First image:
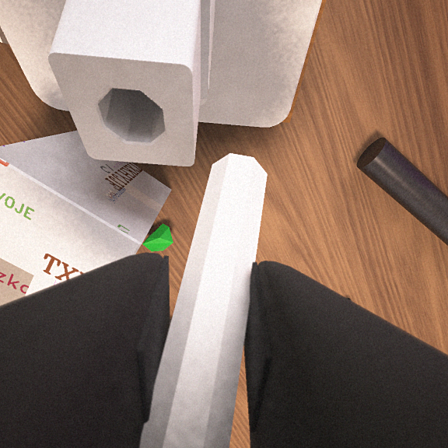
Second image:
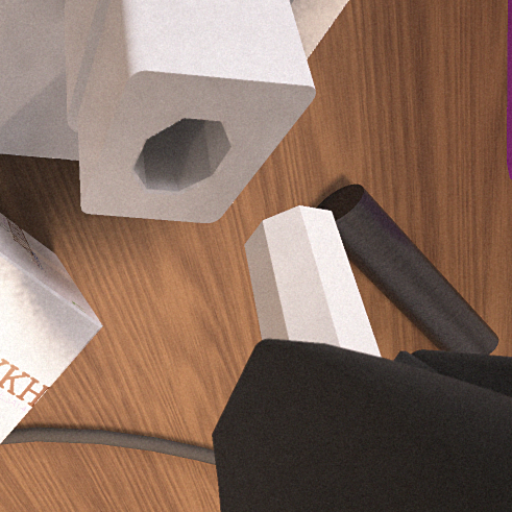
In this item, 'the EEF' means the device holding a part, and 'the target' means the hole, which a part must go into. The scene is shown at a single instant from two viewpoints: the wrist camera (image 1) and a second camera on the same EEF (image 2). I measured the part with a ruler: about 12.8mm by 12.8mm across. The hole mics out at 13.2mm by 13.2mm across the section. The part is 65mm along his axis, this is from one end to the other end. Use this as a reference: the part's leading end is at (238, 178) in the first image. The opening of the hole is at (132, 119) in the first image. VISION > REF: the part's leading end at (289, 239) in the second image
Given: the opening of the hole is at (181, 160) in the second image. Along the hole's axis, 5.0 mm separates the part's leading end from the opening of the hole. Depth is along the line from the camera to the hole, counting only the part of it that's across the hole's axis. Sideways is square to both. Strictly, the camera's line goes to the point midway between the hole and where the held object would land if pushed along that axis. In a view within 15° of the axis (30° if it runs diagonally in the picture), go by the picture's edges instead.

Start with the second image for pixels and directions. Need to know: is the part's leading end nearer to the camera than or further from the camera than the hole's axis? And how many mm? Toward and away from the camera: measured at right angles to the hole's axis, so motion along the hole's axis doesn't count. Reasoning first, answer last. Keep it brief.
The second image: tip at (289, 239), hole at (181, 160)
The first image: tip at (238, 178), hole at (132, 119)
Let g be the gap along the axis, d the offset away from the second image's camera, and s the offset to the right in the second image
s ≈ 12.8 mm
In the second image it looks 18.2 mm out along the axis: 0.71 g + 0.7 d - 0.07 s = 18.2
In the first image it looks 25.6 mm across the axis (right is positive): 0.83 d + 0.56 s = 25.6
Solving: g = 5.0 mm, d = 22.2 mm
So: 22.2 mm further
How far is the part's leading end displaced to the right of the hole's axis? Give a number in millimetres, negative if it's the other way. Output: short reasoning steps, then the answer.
Tip at (289, 239), hole at (181, 160)
Gap along the axis ≈ 5.0 mm
Pushed straight in, it lands at (283, 216)
Its miss has a component of 91.3 px to the right
Scale that way ≈ 7.12 px/mm
Offset = 91.3 / 7.12 = 12.8 mm
So: 12.8
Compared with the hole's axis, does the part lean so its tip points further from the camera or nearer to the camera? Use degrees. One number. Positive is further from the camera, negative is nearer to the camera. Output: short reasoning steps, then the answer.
If it were straight, the part would be seen about 56° from end-on
It's seen about 44° from end-on
Its rear end leans 56 - 44 = 12° nearer to the camera, so its tip points further from the camera
So: 12
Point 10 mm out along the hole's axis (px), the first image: (125, 157)
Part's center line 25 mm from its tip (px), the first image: (221, 263)
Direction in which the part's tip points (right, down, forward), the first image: [0.16, -0.86, 0.49]
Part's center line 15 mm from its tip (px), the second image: (305, 302)
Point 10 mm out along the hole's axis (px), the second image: (188, 210)
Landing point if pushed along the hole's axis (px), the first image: (239, 161)
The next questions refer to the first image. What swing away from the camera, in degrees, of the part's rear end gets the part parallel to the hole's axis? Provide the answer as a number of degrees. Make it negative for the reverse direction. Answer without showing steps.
9
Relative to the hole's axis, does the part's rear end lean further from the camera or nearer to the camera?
Nearer
